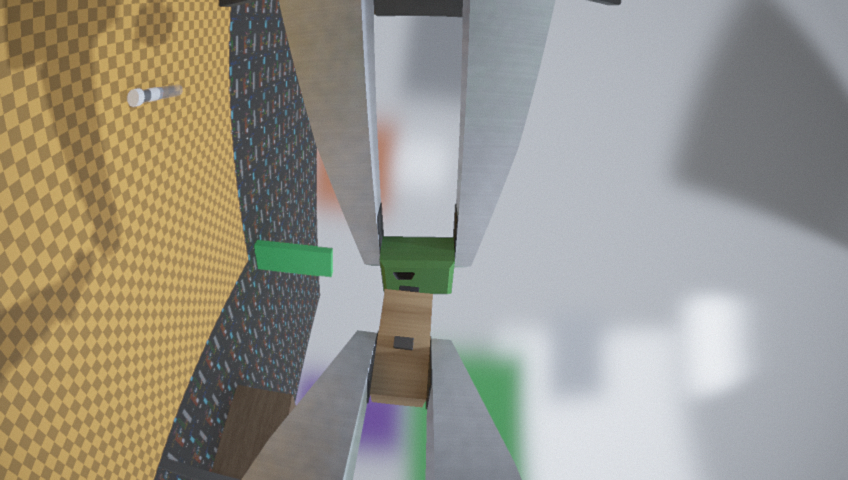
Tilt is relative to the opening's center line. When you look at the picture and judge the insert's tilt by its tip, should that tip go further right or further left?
The tip should go further left.
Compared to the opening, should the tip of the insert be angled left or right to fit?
Left.
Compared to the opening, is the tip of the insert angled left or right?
Right.
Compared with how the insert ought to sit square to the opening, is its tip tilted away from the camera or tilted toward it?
Toward it
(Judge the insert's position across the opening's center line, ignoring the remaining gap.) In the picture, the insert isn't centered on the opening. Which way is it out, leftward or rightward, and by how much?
Rightward, 2 mm
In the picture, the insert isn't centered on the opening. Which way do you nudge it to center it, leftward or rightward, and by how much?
Leftward, 2 mm
